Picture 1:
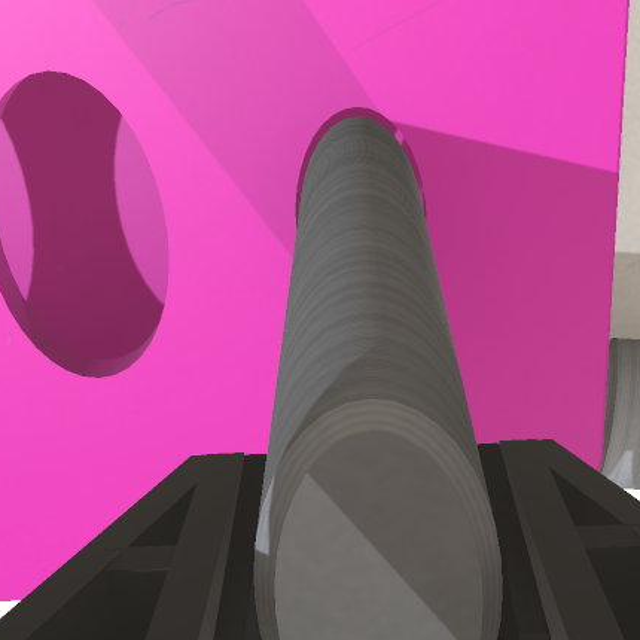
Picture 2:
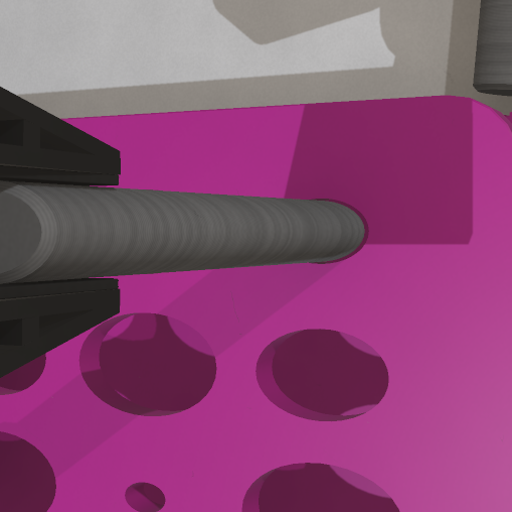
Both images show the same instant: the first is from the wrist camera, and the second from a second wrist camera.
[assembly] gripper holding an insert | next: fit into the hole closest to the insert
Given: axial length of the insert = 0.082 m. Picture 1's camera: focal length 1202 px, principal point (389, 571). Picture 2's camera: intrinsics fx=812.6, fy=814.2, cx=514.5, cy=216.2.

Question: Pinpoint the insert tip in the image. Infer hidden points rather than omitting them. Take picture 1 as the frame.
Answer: (361, 223)
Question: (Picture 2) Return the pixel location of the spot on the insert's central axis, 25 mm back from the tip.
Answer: (252, 231)
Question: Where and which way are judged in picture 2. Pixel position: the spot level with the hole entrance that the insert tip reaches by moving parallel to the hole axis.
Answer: (321, 231)
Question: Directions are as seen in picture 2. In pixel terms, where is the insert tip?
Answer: (320, 231)
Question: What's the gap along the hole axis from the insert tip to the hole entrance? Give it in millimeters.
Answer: 0.2 mm
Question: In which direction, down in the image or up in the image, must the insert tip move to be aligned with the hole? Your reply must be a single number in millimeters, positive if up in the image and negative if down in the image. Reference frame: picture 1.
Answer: +0.2
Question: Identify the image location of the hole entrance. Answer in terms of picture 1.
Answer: (361, 221)
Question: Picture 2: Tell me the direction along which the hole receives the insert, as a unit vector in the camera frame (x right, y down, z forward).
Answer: [0.32, 0.02, 0.95]
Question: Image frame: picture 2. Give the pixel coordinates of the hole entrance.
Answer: (320, 231)
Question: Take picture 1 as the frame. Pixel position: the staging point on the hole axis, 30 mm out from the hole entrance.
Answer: (365, 304)
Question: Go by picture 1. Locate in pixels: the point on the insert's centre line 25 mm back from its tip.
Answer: (364, 290)
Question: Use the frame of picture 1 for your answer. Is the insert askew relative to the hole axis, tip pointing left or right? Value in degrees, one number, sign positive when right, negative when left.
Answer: 0
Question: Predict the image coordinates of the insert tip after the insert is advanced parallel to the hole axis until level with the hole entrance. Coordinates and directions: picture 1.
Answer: (361, 223)
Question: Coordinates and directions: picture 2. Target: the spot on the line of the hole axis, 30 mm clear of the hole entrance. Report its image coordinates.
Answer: (235, 231)
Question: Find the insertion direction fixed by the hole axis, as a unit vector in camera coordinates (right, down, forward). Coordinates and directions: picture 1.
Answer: [-0.03, -0.51, 0.86]
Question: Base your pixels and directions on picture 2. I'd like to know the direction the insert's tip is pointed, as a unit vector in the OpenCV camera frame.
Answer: [0.32, 0.01, 0.95]
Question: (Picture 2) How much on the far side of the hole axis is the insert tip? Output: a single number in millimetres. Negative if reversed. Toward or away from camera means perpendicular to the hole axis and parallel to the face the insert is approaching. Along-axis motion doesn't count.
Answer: -0.2
